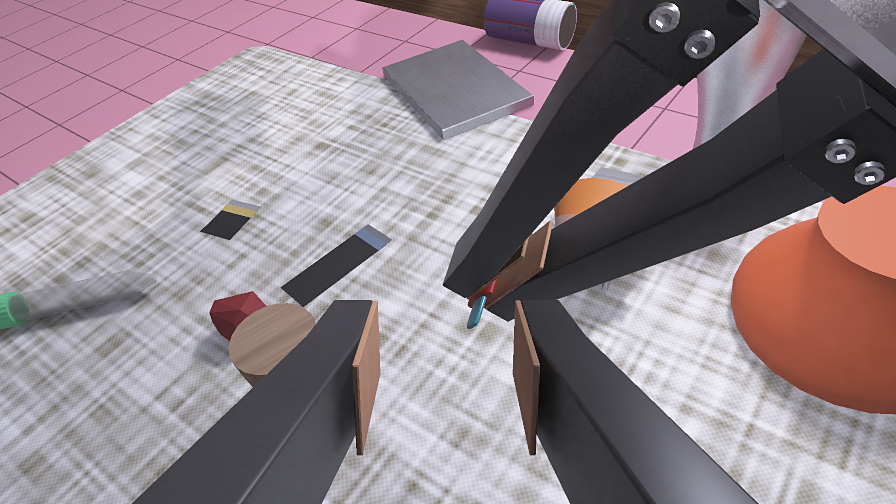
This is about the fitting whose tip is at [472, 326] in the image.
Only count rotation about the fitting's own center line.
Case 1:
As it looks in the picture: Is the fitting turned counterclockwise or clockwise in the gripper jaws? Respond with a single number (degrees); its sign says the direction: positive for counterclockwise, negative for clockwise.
-6
